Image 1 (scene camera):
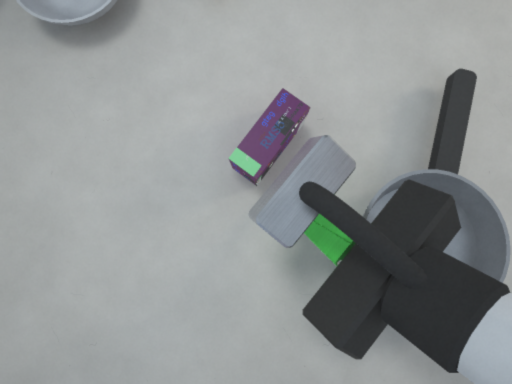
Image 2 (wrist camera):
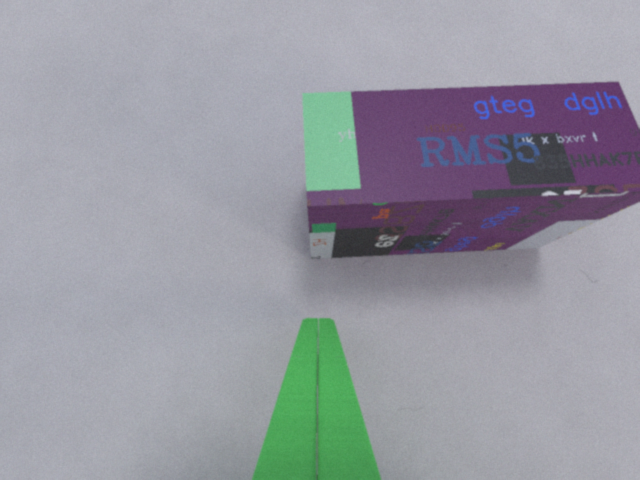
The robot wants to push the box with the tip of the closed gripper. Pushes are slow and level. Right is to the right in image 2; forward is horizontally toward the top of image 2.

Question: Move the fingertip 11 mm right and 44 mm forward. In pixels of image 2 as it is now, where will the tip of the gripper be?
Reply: [347, 199]

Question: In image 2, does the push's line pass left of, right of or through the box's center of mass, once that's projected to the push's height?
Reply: Left of it

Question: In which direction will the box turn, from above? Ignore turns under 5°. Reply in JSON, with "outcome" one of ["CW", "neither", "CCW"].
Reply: {"outcome": "CW"}

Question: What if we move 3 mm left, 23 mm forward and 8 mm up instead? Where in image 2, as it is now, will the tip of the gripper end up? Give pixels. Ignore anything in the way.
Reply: [309, 246]

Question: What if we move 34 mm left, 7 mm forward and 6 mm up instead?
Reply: [206, 298]

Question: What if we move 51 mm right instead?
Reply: [478, 324]

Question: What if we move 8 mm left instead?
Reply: [292, 324]
